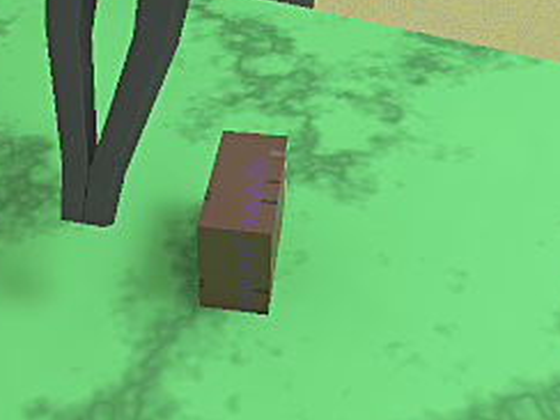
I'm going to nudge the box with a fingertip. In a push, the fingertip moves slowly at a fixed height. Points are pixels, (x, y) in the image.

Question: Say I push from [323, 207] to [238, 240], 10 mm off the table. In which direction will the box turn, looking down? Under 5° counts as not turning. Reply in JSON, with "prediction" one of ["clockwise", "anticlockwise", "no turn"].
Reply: {"prediction": "anticlockwise"}
